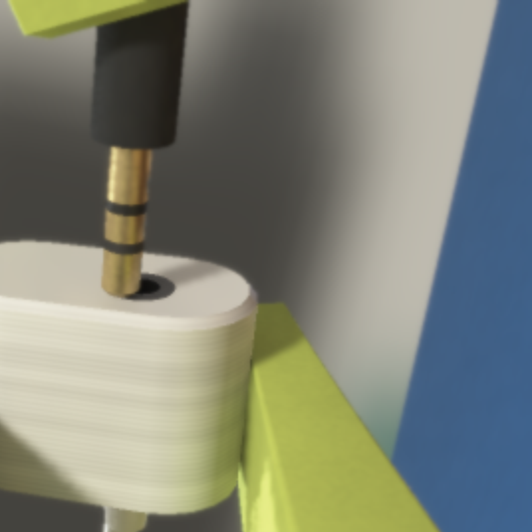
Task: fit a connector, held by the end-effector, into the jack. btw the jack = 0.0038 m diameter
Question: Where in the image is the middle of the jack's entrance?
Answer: [139, 286]
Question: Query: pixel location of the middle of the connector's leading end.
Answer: [119, 292]
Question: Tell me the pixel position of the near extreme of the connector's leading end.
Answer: [119, 297]
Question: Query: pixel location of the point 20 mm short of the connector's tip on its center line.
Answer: [138, 64]
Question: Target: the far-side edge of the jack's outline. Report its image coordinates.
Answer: [139, 278]
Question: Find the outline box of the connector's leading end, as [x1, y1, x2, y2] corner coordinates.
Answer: [106, 287, 133, 297]
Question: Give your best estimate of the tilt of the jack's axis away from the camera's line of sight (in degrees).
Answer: 67°
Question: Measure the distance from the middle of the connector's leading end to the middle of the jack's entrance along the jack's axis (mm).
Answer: 0.2 mm
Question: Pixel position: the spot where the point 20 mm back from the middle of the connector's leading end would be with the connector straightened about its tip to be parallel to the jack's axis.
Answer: [131, 64]
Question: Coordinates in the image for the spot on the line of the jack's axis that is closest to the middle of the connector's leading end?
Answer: [139, 284]
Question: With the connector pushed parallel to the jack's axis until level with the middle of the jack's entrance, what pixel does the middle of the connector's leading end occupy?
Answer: [119, 294]
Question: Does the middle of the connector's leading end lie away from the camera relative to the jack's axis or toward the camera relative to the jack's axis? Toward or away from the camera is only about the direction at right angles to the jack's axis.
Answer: toward
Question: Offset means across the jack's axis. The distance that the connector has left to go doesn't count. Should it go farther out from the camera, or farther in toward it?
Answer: Farther out from the camera, 1.9 mm.
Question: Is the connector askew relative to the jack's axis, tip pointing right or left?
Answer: left
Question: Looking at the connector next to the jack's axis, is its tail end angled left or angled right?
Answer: right
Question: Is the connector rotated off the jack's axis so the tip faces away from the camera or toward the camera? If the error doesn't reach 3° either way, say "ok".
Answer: ok
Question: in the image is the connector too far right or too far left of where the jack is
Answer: too far left
